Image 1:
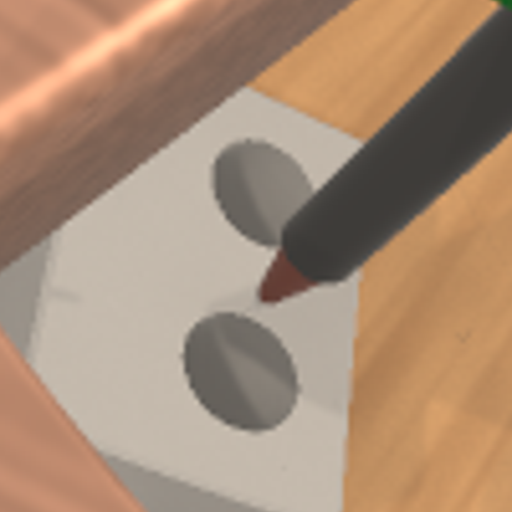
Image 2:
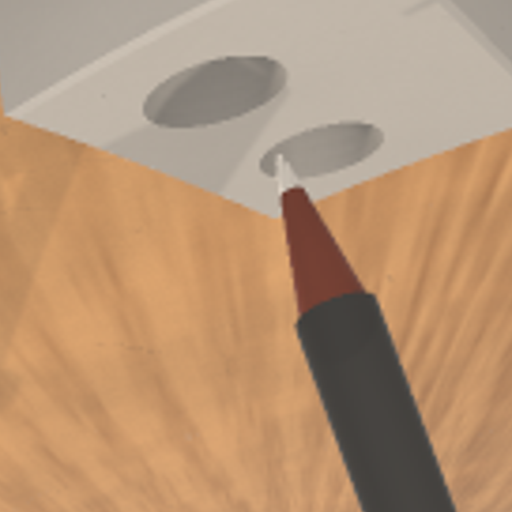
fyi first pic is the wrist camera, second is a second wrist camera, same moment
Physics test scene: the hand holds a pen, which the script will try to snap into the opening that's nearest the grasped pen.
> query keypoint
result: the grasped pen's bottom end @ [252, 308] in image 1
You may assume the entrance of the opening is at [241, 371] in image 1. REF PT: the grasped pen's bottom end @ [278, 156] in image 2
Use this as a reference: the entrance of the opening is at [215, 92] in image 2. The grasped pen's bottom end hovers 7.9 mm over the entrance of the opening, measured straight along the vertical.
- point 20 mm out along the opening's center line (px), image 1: [335, 314]
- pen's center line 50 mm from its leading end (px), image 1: [466, 109]
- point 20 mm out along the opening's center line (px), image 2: [253, 270]
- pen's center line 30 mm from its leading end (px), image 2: [375, 420]
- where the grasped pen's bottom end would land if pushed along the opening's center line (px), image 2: [264, 89]
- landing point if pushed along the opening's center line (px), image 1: [218, 331]
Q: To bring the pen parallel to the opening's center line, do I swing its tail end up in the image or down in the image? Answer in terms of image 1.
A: down
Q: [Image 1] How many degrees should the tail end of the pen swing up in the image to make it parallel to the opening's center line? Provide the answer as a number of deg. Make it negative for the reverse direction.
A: -4
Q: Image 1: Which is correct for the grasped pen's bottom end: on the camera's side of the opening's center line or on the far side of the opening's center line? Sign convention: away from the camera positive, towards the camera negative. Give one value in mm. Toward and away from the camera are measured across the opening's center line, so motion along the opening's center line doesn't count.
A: 0.7
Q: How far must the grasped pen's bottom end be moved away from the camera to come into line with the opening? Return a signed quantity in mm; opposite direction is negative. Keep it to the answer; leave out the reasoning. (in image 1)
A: -0.7
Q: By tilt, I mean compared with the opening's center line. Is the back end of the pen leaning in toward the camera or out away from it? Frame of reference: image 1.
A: toward
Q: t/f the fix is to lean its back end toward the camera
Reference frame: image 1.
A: false
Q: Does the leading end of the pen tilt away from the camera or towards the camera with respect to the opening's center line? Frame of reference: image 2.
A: away
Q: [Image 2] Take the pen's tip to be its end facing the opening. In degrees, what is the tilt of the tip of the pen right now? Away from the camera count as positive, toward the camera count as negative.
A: +5°
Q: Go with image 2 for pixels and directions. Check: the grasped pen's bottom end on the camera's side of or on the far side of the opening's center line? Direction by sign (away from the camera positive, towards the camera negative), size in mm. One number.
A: 2.0
